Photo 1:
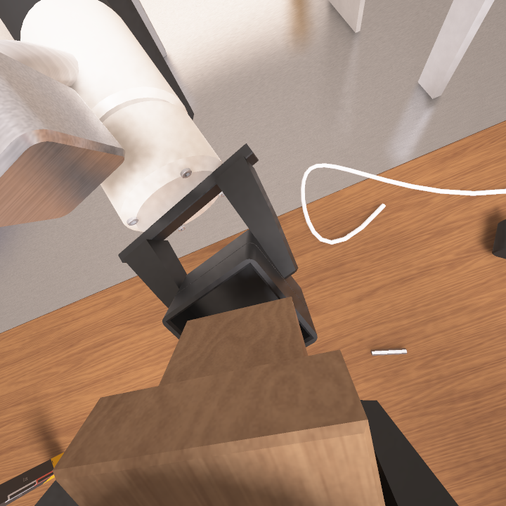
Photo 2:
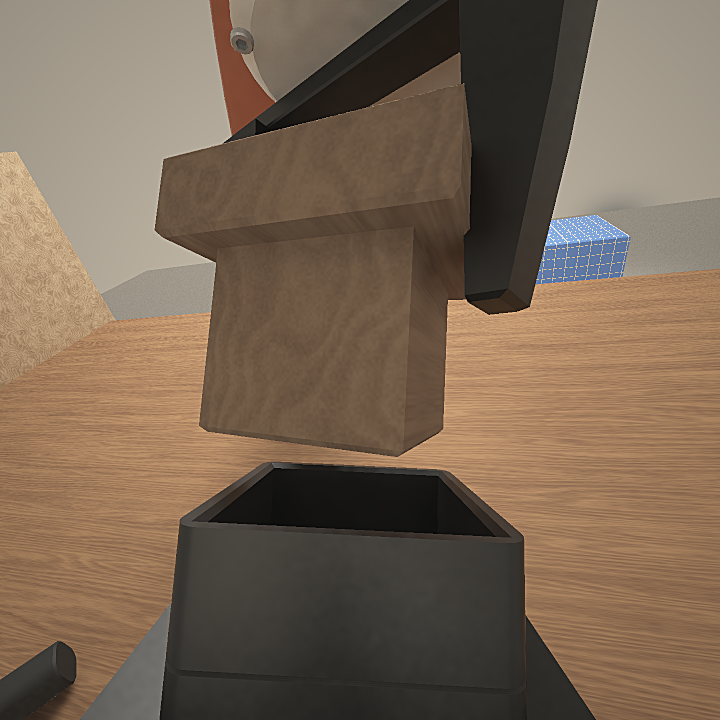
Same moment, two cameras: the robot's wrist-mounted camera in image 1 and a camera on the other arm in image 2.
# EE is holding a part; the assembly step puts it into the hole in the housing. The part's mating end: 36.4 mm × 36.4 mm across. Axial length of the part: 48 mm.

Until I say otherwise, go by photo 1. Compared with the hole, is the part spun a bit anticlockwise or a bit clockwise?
clockwise

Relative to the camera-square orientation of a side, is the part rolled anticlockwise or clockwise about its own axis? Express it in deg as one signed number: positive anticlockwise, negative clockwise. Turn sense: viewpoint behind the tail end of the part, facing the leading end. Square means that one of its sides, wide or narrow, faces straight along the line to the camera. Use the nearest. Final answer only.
18

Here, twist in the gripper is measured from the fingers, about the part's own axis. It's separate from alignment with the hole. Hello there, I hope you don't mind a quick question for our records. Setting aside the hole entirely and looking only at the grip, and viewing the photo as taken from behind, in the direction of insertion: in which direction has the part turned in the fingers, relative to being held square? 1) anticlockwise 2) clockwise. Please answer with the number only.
1

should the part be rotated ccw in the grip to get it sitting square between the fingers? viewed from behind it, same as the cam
no

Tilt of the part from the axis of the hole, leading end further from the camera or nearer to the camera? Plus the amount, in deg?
0°

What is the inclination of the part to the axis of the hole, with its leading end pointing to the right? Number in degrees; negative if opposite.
2

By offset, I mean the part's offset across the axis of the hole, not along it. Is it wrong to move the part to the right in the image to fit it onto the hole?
Yes

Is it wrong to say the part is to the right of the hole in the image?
No
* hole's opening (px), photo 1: (240, 329)
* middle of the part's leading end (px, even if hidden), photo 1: (253, 348)
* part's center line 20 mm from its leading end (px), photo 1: (251, 400)
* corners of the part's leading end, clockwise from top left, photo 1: (191, 320), (288, 298), (310, 374), (223, 391)
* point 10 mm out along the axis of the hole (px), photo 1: (239, 348)
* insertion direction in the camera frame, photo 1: [0.01, -0.36, 0.93]
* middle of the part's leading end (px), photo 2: (337, 432)
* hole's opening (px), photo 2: (354, 488)
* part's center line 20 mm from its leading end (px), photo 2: (344, 334)
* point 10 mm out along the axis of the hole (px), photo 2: (356, 434)
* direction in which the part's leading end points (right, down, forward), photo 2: [-0.06, 0.99, -0.10]
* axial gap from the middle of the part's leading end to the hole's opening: 10 mm
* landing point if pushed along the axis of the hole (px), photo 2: (335, 483)
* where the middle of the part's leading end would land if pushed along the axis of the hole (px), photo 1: (253, 330)

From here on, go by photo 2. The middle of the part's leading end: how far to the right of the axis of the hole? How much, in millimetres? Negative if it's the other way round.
-4

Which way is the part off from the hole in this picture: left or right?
left

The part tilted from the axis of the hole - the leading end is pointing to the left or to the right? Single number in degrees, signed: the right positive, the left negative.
-1
